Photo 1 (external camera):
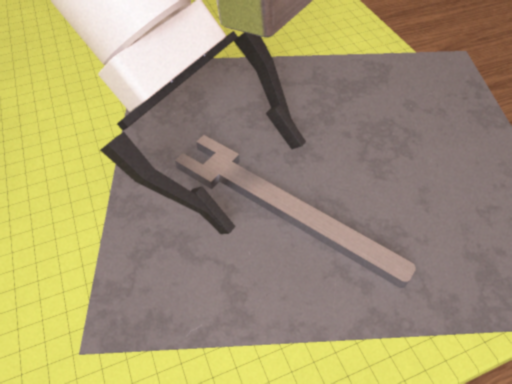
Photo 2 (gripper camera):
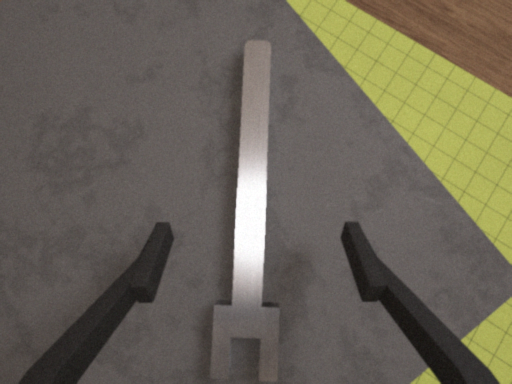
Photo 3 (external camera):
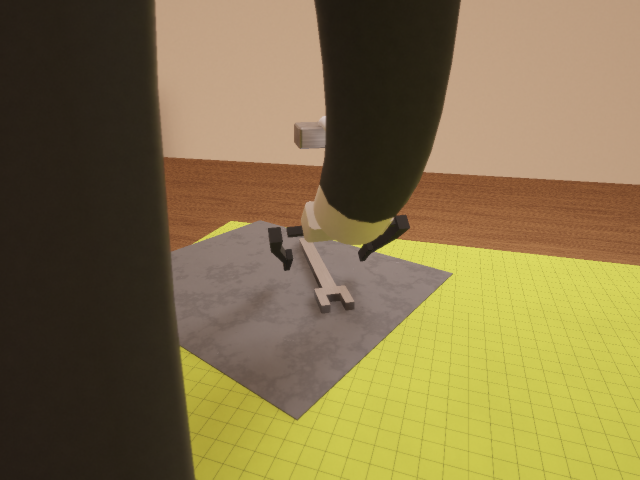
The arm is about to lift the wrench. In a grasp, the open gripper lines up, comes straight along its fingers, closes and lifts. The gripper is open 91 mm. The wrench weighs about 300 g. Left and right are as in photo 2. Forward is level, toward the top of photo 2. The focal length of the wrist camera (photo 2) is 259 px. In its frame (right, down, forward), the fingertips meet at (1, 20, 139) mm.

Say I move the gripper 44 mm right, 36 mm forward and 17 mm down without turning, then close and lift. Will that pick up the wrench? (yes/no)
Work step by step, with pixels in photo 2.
Open fingertips: (254, 170) and (403, 169)
Their height above the table: 7 mm
Way in: a finger hits the wrench at (253, 187).
Answer: no

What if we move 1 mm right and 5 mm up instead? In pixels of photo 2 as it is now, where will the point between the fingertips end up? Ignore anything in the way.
(258, 230)

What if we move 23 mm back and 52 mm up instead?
(257, 306)
